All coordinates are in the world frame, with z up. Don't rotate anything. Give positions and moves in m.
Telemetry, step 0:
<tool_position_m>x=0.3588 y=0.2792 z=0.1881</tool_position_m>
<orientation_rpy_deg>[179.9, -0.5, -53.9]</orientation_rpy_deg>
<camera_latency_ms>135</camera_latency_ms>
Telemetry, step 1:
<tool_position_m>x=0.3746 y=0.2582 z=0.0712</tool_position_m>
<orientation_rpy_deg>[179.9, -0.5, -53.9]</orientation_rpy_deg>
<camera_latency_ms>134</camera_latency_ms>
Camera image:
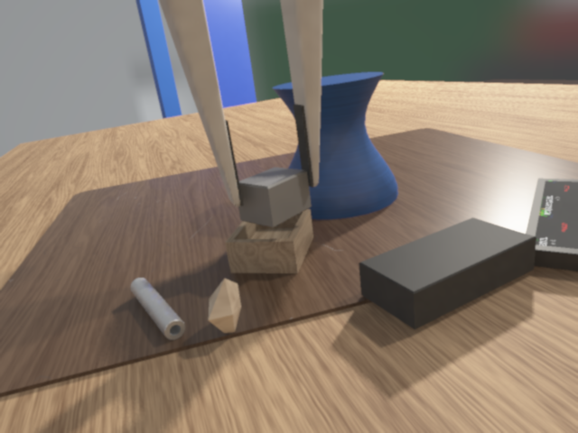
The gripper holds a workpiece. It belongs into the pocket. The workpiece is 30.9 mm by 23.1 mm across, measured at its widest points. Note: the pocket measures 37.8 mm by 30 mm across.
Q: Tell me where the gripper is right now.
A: x=0.3746 y=0.2582 z=0.0712

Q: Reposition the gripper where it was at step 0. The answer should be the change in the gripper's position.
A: x=-0.0158 y=0.0210 z=0.1169

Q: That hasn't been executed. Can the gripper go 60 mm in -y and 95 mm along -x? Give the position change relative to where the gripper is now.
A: x=-0.0950 y=-0.0600 z=0.0000
